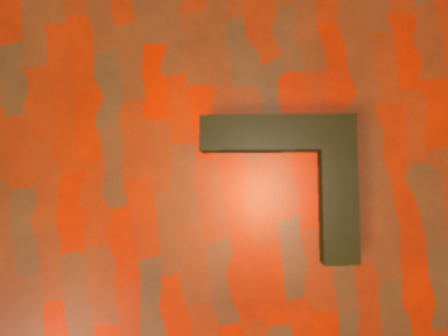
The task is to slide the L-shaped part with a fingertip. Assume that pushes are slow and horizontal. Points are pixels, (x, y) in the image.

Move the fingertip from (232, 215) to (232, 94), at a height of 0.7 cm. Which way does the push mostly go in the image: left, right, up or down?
up

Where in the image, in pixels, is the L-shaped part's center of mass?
(302, 163)

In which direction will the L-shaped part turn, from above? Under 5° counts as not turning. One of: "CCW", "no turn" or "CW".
CW
